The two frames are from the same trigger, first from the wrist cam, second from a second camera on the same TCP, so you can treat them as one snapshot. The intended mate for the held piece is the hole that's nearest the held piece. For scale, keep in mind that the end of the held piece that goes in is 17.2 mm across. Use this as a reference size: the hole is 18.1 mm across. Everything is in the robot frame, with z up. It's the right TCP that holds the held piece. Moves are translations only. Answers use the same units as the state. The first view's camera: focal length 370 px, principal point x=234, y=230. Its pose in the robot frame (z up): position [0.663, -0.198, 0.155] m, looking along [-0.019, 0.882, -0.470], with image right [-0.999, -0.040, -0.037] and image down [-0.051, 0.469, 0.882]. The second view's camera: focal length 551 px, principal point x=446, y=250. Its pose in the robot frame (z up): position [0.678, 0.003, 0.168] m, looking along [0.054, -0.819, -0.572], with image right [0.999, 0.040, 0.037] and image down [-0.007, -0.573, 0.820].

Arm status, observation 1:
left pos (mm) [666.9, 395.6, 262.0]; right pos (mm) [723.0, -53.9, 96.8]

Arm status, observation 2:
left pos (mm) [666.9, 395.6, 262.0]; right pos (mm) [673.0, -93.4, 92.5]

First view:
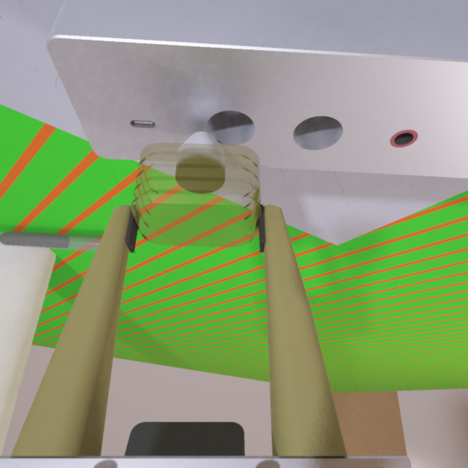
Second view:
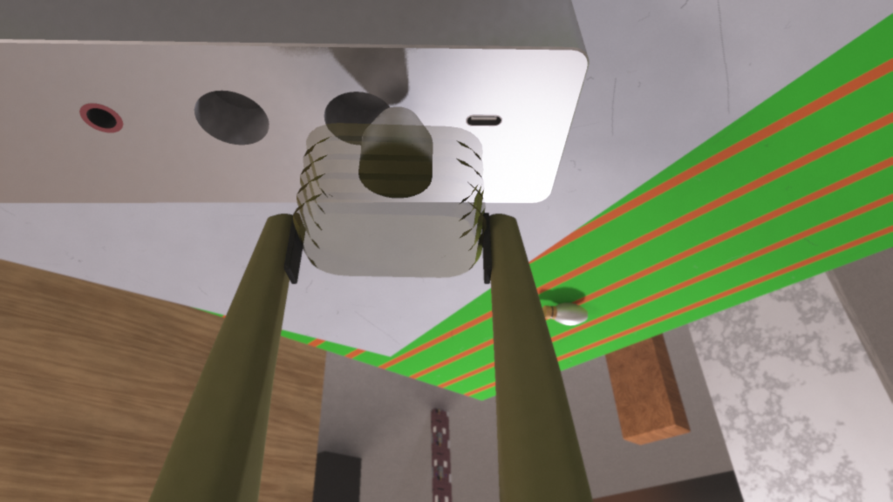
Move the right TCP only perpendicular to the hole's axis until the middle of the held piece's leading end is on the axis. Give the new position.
[662.8, -96.6, 92.5]

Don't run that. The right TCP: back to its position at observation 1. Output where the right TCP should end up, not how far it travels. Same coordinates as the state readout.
[723.0, -53.9, 96.8]
